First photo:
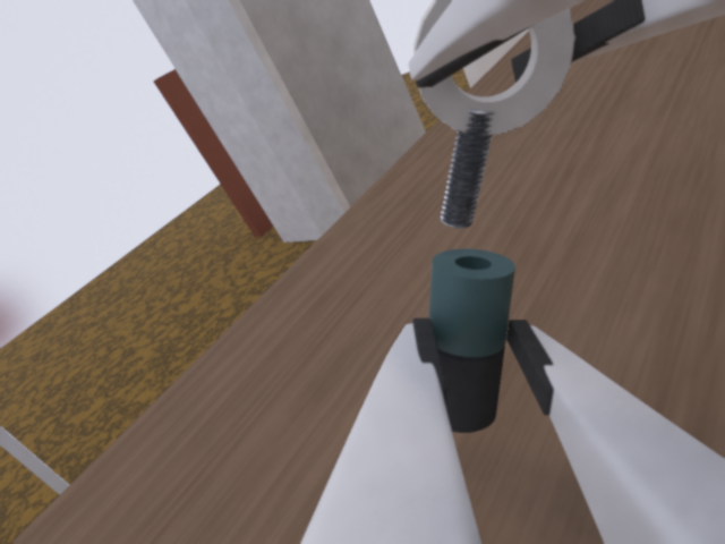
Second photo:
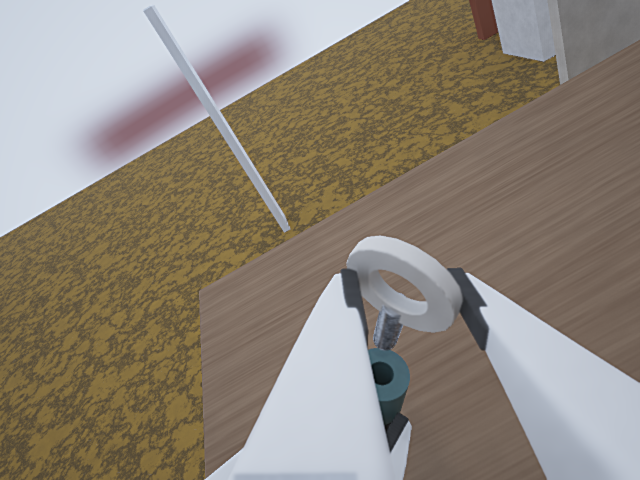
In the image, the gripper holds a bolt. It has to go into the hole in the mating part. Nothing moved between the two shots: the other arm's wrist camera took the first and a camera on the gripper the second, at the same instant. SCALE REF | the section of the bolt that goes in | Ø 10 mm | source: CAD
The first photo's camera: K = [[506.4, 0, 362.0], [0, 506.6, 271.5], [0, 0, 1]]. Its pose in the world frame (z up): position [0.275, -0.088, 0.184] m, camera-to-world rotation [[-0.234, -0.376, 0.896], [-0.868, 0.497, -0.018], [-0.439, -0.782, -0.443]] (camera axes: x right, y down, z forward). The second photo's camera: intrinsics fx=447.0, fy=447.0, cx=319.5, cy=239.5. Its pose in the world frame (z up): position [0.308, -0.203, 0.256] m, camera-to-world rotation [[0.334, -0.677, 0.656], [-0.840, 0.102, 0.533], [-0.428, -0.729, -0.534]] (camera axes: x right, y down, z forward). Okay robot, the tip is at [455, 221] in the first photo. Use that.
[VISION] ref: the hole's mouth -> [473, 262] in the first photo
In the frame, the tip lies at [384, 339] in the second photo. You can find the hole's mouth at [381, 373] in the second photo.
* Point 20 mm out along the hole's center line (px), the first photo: [479, 195]
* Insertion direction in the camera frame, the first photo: [0.00, 0.92, 0.39]
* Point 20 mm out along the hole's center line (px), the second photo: [386, 348]
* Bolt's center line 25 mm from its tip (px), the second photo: [392, 314]
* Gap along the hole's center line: 9.6 mm
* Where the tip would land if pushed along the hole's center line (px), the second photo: [382, 351]
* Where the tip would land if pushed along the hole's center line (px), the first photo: [453, 251]

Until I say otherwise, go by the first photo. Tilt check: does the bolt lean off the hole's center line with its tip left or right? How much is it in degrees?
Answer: 7° left

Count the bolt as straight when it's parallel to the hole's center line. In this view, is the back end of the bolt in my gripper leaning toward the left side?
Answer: No

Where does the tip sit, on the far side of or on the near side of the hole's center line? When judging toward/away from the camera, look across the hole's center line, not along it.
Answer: Far side

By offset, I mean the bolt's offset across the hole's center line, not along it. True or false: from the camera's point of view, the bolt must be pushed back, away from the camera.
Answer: False

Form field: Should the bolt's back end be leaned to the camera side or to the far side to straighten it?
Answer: The back end should be leaned 7° to the far side.

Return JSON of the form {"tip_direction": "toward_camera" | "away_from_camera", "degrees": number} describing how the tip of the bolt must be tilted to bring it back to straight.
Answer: {"tip_direction": "toward_camera", "degrees": 7}

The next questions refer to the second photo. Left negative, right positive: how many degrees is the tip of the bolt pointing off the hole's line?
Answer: -2°

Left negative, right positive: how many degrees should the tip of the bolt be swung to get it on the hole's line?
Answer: 2°
